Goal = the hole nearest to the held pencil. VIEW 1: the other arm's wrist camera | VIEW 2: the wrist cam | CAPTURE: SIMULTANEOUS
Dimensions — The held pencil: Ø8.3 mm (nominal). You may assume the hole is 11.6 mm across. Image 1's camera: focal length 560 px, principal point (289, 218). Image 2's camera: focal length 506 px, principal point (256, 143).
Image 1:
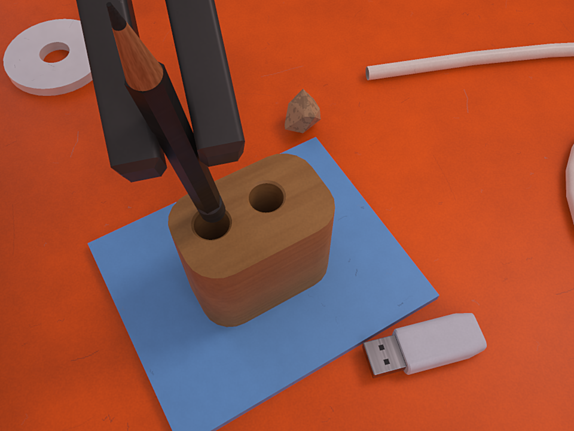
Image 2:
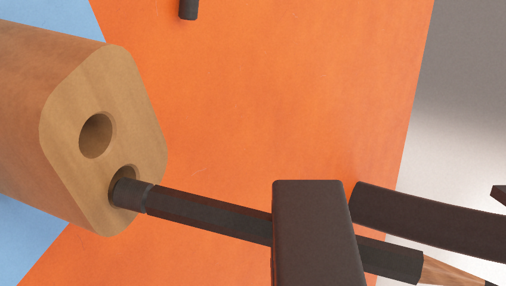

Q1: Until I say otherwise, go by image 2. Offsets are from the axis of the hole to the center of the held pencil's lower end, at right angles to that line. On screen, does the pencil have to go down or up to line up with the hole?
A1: Up
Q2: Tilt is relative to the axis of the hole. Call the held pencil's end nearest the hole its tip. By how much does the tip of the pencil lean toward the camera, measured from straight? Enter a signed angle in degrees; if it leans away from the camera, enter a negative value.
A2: 12°
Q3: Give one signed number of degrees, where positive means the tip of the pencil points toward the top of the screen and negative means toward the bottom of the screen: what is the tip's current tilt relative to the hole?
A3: -6
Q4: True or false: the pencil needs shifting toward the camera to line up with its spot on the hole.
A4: False
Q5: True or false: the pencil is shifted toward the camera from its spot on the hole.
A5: True
